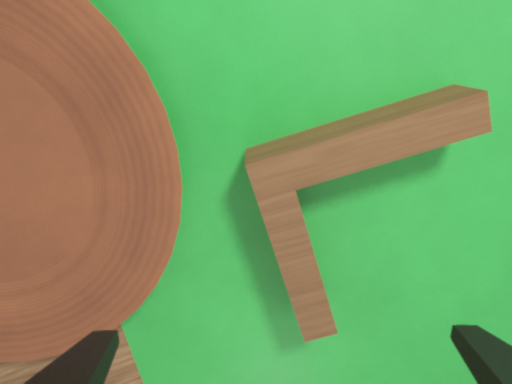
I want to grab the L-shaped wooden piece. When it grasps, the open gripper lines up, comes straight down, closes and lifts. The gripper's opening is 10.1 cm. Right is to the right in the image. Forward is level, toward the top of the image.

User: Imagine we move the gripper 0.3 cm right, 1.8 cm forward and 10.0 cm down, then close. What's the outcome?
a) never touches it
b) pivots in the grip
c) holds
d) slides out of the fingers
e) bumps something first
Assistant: c

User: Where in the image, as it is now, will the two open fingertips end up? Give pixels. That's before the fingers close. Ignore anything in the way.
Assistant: [178, 176] and [372, 174]

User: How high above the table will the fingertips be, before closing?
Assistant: 1.8 cm

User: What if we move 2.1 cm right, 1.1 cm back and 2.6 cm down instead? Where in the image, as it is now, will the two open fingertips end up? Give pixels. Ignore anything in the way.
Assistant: [200, 311] and [470, 308]

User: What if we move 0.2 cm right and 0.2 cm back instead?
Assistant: [125, 340] and [456, 335]

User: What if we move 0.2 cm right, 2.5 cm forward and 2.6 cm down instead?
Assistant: [138, 223] and [433, 219]
